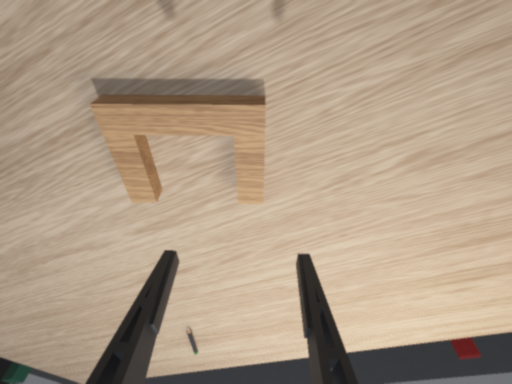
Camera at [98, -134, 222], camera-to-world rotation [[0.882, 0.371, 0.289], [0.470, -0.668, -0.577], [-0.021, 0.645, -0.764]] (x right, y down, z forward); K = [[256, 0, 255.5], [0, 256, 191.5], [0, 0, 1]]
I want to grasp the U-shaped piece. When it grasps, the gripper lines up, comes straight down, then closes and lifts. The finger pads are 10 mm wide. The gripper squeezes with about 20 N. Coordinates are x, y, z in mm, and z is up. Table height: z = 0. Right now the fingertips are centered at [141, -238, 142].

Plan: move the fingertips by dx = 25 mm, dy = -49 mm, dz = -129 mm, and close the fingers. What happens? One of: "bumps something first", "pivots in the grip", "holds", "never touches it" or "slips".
holds

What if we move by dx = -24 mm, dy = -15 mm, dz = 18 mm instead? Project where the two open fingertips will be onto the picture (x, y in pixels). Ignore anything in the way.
[110, 289] and [240, 293]

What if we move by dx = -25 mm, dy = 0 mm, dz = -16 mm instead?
[140, 217] and [254, 220]

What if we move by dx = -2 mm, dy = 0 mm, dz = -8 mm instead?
[178, 242] and [291, 245]

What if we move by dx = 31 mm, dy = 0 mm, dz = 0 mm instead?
[232, 272] and [343, 275]

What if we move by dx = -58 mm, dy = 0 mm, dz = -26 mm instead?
[85, 183] and [200, 185]

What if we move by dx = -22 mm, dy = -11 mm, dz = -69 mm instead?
[168, 176] and [253, 178]

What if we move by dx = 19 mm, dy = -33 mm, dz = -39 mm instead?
[203, 242] and [287, 244]

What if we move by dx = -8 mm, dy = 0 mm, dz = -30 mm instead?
[177, 209] and [280, 212]
